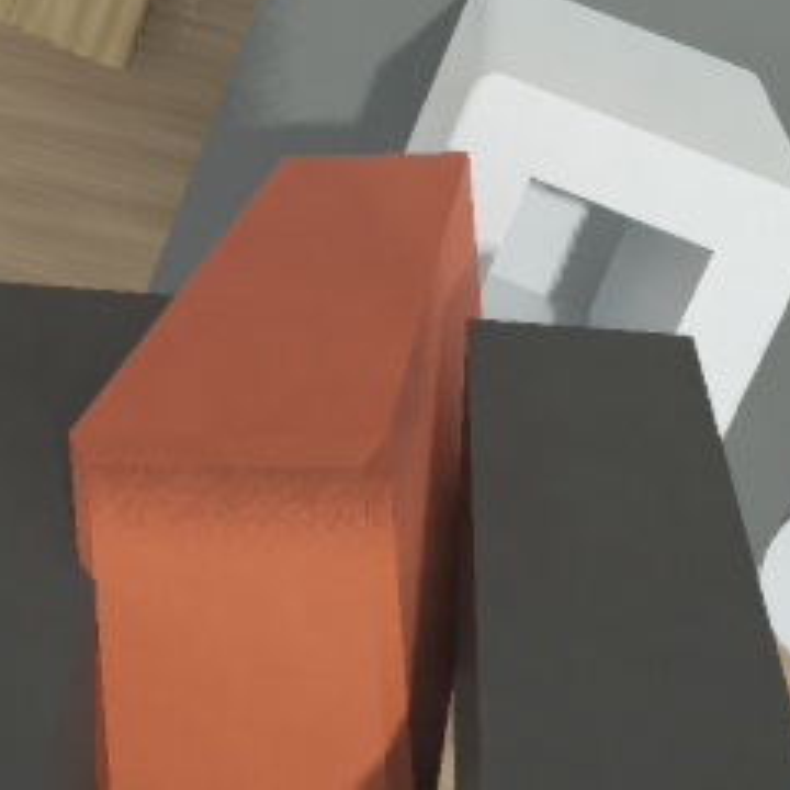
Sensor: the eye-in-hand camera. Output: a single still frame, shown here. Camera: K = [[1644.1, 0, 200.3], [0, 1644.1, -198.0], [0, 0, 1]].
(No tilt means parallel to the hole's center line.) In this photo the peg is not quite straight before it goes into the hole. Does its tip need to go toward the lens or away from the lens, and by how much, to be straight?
Toward the lens, 9°
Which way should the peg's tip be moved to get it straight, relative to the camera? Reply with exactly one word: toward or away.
toward
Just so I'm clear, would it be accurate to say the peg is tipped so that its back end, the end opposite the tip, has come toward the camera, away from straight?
Yes
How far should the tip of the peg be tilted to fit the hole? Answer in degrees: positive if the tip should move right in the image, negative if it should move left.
-3°
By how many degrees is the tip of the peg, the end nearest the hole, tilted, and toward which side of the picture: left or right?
3° to the right
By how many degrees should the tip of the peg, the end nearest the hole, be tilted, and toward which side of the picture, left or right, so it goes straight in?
3° to the left
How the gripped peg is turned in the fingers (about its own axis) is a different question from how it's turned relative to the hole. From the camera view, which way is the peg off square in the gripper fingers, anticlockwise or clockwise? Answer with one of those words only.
anticlockwise
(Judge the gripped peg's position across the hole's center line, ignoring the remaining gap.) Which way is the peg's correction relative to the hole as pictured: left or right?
Right
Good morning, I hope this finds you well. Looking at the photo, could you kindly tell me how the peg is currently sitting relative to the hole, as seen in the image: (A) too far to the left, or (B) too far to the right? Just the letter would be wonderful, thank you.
A
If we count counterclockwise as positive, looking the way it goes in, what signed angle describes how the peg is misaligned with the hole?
26°
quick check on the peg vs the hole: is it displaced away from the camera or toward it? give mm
toward the camera, 4.0 mm
